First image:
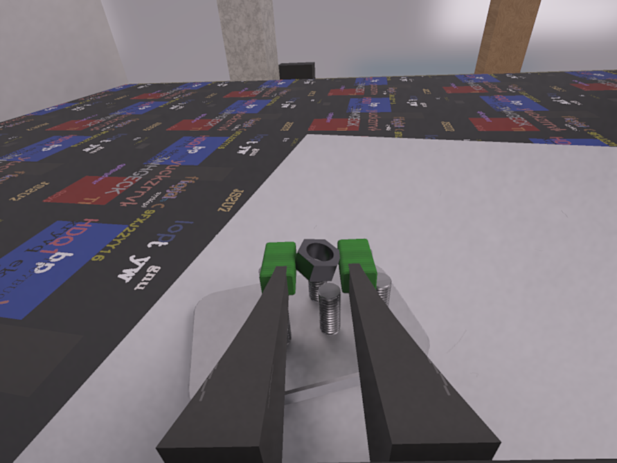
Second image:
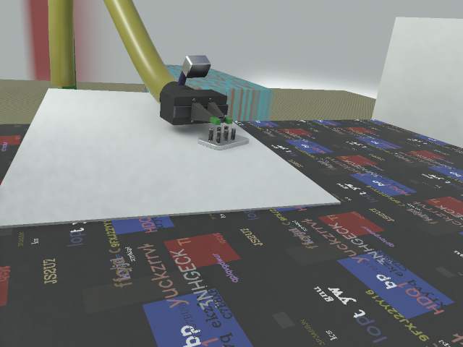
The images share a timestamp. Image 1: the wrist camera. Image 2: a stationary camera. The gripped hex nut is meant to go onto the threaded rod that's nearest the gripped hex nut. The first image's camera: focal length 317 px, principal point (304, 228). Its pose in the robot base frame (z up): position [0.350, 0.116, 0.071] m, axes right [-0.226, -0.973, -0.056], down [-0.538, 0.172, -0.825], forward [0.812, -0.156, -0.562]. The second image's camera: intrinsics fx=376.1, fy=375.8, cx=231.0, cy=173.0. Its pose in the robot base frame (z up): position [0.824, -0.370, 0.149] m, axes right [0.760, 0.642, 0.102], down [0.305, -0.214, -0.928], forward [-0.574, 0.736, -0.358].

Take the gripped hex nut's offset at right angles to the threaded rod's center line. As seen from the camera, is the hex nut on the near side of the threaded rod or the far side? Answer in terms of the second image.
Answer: far
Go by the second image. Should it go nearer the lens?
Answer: Yes
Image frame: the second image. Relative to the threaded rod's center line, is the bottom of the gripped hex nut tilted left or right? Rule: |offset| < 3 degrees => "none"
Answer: right
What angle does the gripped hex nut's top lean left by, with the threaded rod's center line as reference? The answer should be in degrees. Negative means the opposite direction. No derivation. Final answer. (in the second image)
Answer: +13
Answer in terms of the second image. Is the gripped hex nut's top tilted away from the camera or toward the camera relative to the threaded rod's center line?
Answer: toward
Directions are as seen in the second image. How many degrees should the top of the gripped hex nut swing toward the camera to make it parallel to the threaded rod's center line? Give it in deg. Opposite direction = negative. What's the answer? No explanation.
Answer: -9
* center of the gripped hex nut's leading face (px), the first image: (315, 267)
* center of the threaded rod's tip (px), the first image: (329, 290)
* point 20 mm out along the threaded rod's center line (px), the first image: (328, 243)
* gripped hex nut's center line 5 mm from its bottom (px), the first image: (318, 256)
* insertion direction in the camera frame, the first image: [0.06, 0.83, 0.56]
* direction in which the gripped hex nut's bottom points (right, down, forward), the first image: [-0.21, 0.80, 0.55]
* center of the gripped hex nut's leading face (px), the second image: (222, 121)
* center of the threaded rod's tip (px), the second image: (219, 127)
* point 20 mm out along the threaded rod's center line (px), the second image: (220, 115)
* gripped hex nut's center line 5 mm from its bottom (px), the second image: (221, 118)
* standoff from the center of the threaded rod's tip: 10.1 mm
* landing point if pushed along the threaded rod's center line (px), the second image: (221, 127)
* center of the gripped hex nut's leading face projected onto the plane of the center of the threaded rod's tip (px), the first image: (316, 290)
